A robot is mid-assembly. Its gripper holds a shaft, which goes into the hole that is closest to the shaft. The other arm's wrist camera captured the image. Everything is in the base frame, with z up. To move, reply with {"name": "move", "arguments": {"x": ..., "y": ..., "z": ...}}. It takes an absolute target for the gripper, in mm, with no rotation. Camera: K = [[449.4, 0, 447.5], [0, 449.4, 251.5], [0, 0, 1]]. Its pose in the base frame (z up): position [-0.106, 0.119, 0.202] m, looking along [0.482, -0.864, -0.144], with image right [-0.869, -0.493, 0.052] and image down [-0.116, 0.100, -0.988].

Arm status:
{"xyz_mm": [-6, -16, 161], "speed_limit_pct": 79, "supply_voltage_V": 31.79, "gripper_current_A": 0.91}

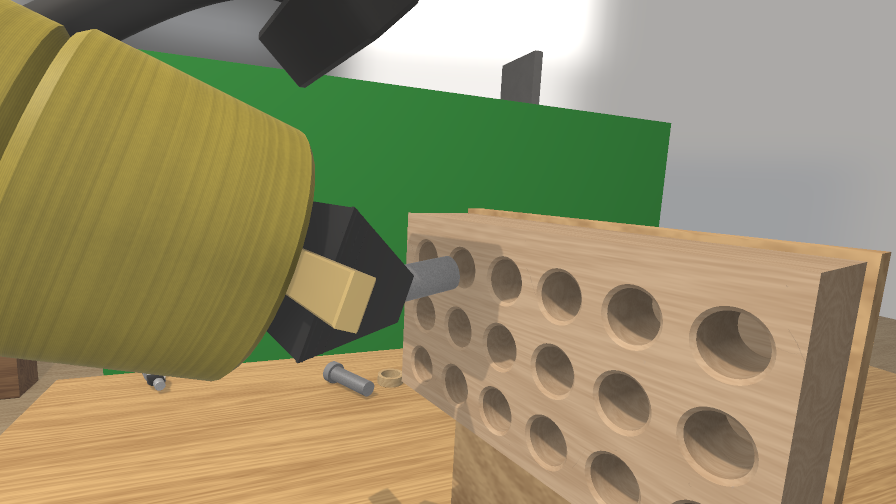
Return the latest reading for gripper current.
0.91 A

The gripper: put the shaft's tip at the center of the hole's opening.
{"name": "move", "arguments": {"x": -9, "y": -21, "z": 162}}
